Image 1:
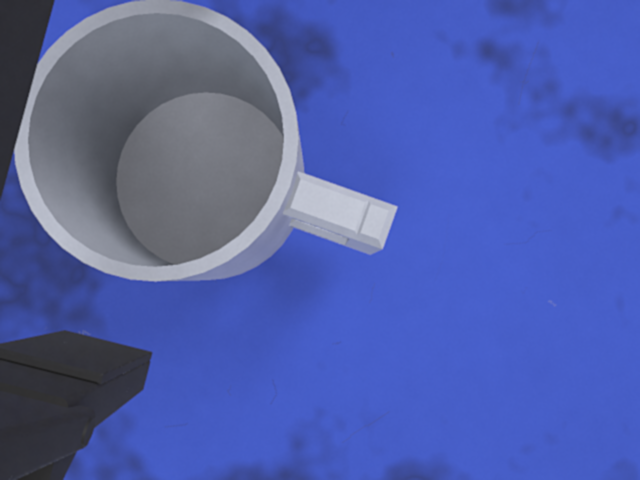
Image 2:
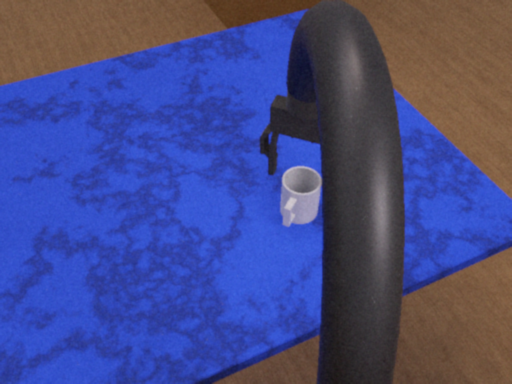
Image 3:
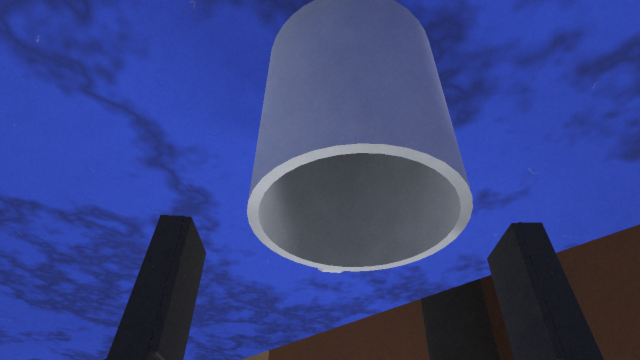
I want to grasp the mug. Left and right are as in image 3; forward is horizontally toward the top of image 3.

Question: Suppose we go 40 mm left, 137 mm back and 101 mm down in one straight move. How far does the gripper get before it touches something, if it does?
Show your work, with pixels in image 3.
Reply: Path of the gripper's tip: [349, 238] to [280, 215]
Height above the table: 84 mm to -16 mm
After 112 mm, the body of the gripper hits the mug at [310, 153].
Answer: About 112 mm
